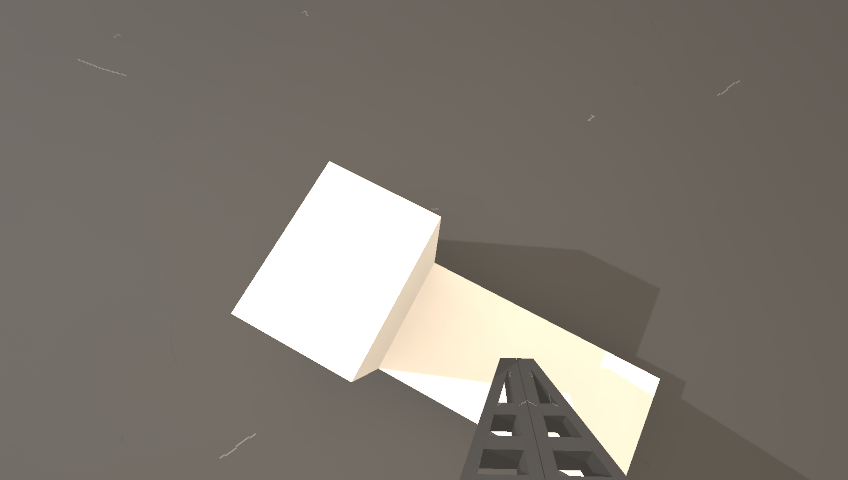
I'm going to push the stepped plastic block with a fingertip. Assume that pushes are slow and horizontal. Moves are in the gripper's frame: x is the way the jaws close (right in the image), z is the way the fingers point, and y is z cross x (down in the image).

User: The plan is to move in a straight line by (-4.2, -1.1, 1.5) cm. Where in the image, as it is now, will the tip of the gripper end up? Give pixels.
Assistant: (373, 296)

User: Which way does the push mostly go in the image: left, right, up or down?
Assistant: left

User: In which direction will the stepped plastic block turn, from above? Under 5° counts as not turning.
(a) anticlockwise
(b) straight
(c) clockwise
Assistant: b

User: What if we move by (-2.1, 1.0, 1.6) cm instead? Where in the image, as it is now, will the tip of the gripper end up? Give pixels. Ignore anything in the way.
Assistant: (439, 338)

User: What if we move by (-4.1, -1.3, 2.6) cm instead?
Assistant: (380, 267)

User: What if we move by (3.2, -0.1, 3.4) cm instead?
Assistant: (588, 282)
